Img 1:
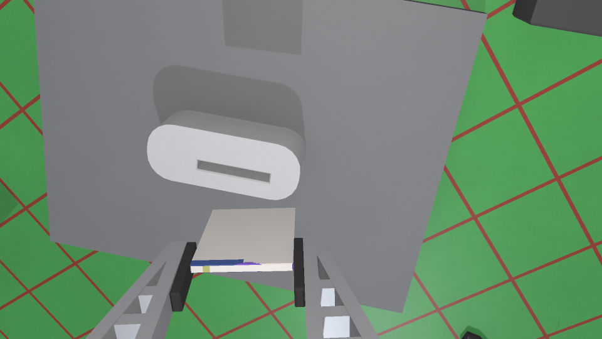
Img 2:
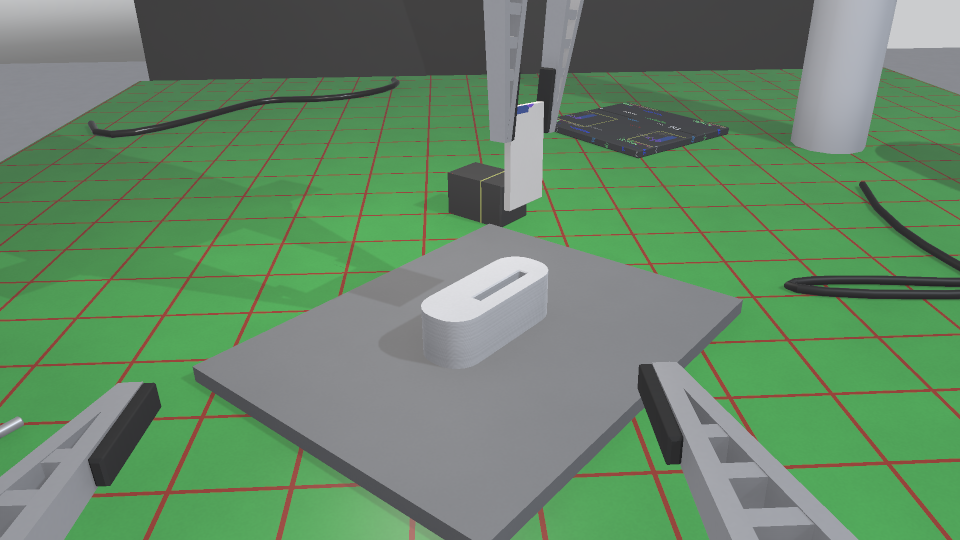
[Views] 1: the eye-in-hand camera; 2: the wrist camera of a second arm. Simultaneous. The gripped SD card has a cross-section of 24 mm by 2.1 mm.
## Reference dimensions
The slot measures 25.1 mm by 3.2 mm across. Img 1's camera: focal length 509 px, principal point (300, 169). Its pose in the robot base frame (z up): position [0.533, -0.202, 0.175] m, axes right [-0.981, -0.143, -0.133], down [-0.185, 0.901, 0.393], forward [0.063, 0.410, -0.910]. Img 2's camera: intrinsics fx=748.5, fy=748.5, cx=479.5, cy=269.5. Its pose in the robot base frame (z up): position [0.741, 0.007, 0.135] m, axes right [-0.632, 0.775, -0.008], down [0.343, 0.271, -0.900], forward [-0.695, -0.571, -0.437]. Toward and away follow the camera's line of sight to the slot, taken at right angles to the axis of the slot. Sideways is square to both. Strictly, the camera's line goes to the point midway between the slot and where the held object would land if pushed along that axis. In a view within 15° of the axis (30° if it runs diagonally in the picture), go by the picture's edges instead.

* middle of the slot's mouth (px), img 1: (232, 171)
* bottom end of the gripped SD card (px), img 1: (254, 211)
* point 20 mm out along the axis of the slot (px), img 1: (216, 198)
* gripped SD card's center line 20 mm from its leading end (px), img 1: (247, 244)
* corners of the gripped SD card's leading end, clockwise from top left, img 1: (213, 209), (295, 207), (295, 214), (213, 215)
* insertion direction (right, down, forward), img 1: [0.13, -0.39, 0.91]
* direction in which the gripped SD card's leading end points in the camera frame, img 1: [0.01, -0.33, 0.94]
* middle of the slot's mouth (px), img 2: (500, 284)
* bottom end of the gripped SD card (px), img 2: (523, 203)
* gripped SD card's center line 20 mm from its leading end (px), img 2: (524, 142)
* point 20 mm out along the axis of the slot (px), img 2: (500, 228)
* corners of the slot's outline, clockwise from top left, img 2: (472, 297), (519, 270), (527, 272), (480, 300)
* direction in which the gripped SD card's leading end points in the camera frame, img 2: [0.00, 0.95, 0.30]
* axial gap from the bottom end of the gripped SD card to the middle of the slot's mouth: 2.45 cm
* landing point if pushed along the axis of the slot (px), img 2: (522, 270)
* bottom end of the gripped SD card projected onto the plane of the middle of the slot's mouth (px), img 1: (270, 177)
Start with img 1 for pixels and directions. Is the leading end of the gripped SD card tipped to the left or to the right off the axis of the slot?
left
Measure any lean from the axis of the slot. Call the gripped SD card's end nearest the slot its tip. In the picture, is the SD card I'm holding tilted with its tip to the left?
Yes
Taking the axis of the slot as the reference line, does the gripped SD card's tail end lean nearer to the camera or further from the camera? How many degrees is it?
nearer, 7°
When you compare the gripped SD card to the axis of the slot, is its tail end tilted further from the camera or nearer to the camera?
nearer
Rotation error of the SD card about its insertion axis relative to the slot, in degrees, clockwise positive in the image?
-10
